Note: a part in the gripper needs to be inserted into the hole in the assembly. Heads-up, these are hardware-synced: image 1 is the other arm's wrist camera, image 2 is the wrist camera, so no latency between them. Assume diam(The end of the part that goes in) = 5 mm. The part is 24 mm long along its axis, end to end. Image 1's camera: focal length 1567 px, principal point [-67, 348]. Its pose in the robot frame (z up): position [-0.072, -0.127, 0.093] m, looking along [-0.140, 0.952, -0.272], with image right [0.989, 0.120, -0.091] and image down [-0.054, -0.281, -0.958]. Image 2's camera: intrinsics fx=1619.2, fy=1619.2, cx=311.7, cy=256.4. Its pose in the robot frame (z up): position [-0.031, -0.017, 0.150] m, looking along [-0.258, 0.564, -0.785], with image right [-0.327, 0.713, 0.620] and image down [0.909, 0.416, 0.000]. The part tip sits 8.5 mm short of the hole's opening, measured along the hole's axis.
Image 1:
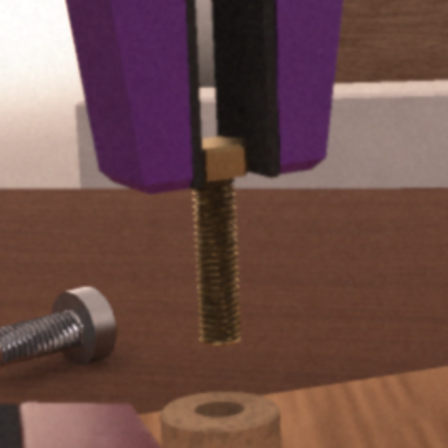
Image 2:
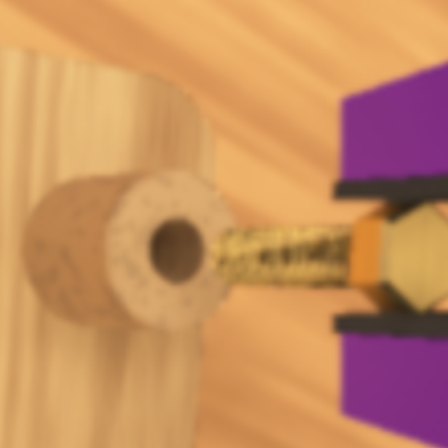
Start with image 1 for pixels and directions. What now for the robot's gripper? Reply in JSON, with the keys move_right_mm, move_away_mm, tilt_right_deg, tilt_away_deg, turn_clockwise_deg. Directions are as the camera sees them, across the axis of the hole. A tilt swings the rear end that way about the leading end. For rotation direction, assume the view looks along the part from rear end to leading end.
{"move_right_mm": -0.4, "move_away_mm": -0.3, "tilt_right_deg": 0, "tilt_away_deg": 0, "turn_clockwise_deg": 0}
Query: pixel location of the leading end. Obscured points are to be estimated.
[220, 340]
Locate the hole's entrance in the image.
[219, 409]
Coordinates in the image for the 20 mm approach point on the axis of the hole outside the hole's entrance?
[212, 246]
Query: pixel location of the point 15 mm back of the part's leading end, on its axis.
[215, 216]
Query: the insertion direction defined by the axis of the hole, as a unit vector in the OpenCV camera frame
[0.09, 0.96, 0.27]
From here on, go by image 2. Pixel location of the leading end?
[234, 256]
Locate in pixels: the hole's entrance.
[177, 250]
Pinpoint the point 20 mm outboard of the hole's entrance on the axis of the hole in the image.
[319, 250]
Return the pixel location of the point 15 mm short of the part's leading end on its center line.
[348, 256]
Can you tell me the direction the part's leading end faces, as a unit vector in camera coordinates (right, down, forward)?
[-0.62, 0.00, 0.78]
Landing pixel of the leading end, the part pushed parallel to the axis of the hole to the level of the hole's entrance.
[178, 256]
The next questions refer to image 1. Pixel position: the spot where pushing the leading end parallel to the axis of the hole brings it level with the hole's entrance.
[223, 408]
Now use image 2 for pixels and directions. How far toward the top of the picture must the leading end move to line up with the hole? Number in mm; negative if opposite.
1
